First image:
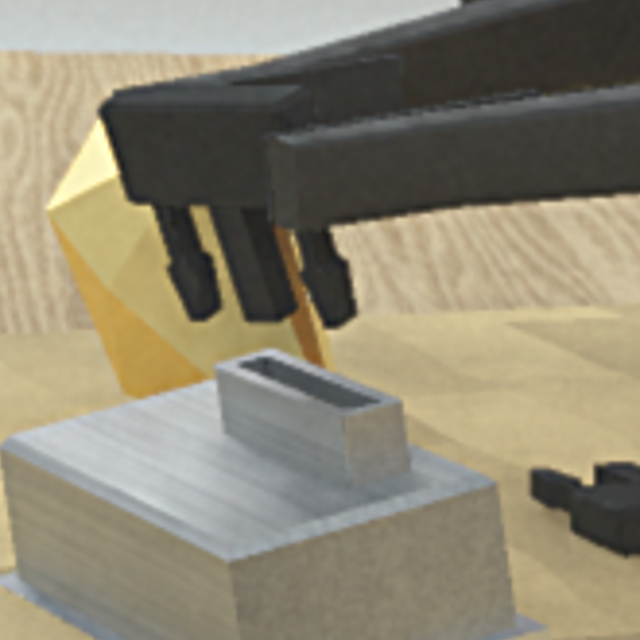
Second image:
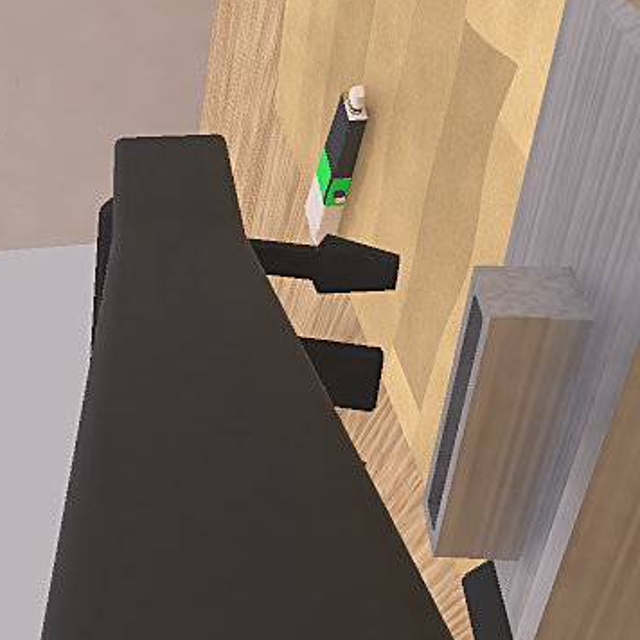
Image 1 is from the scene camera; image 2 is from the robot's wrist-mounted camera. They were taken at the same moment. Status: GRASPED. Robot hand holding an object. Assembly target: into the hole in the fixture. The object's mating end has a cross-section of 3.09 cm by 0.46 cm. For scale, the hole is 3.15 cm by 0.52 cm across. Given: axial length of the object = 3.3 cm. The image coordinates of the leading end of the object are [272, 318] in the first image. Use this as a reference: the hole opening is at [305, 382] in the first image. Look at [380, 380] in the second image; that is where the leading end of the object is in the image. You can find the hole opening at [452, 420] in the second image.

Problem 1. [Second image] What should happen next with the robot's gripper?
Tilt the object's tail end 7 deg down in the image and 8 deg closer to the camera, pivoting on its leading end. Roll it 19 deg clockwise, as seen from its tail end. Move the object 4.2 mm down in the image and 2.0 mm farther from the camera. Then slide it straight in.
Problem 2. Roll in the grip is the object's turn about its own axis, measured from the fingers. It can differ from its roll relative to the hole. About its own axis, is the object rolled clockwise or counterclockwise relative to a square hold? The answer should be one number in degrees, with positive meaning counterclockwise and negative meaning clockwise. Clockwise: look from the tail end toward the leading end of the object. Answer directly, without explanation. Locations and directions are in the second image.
19
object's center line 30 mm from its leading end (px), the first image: [205, 113]
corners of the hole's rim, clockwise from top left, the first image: [232, 364], [266, 355], [382, 401], [347, 411]
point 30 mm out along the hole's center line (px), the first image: [273, 165]
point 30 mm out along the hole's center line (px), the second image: [184, 410]
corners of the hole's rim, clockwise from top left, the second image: [474, 290], [483, 319], [433, 534], [427, 503]
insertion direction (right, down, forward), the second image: [0.99, 0.03, -0.14]
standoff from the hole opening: 8.3 mm
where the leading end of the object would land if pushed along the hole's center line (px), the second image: [458, 382]
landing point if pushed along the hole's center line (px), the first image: [281, 377]
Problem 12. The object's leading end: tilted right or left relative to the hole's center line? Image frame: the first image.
right
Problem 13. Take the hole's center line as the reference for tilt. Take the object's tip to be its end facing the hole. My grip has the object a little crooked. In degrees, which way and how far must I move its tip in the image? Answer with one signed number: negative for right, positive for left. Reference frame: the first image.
9°
